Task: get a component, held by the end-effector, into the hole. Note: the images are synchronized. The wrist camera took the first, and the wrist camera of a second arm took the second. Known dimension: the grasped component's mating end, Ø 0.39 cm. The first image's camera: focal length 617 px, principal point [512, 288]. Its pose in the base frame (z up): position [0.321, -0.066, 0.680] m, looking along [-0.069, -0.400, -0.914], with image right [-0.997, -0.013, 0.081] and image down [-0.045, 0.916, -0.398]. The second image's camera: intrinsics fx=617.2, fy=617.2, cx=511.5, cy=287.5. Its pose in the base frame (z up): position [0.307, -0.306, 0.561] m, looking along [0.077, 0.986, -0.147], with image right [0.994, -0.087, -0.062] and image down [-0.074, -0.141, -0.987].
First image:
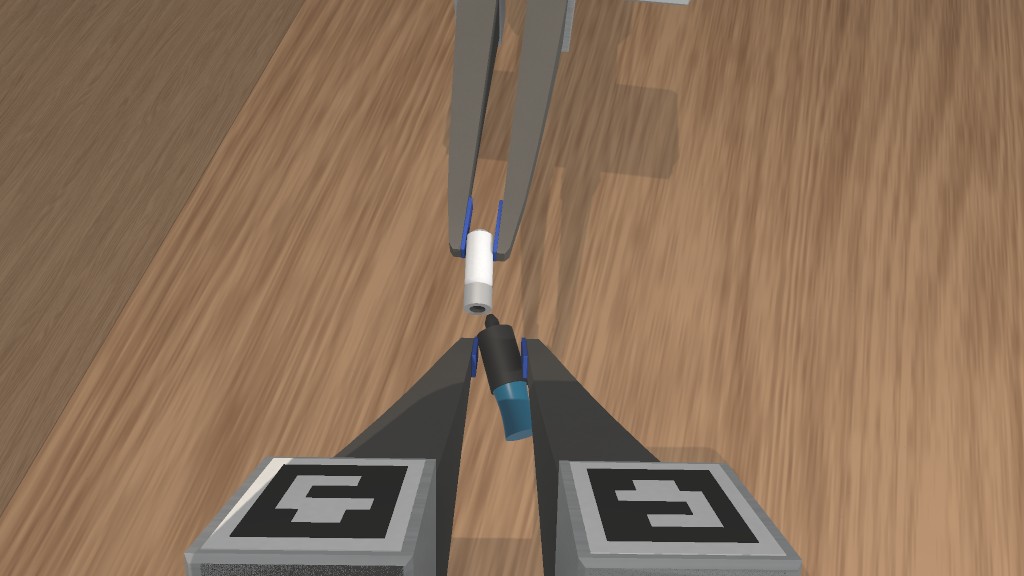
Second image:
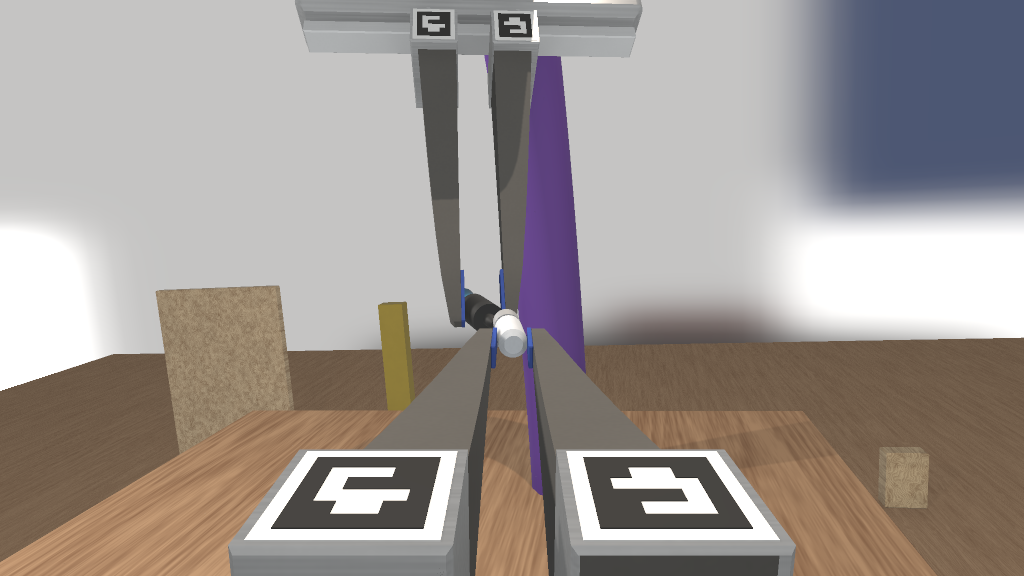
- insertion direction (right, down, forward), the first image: [0.01, -0.89, 0.45]
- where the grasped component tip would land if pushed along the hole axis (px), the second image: [494, 324]
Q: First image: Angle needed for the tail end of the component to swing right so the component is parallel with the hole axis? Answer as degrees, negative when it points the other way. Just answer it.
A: -16
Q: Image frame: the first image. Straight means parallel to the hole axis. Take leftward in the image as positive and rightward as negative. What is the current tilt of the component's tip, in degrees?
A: 16°
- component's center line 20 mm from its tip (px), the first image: [508, 384]
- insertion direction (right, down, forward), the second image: [0.09, 0.20, -0.98]
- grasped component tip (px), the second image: [494, 323]
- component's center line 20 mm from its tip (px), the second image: [474, 309]
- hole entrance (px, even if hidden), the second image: [506, 321]
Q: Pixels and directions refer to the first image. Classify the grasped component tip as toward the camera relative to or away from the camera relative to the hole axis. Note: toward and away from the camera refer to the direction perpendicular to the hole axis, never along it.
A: away
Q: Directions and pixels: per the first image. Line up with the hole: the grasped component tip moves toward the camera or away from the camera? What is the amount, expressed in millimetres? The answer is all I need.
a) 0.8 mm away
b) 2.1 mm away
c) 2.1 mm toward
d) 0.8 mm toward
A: d
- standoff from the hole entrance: 1.4 mm
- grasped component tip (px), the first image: [489, 315]
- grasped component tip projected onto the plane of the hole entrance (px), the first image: [489, 310]
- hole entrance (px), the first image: [477, 309]
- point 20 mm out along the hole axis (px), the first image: [474, 380]
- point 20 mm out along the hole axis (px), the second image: [501, 306]
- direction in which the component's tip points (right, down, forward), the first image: [-0.26, -0.86, 0.43]
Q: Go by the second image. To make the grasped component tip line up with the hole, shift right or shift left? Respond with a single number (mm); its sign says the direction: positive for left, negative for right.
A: -3.5
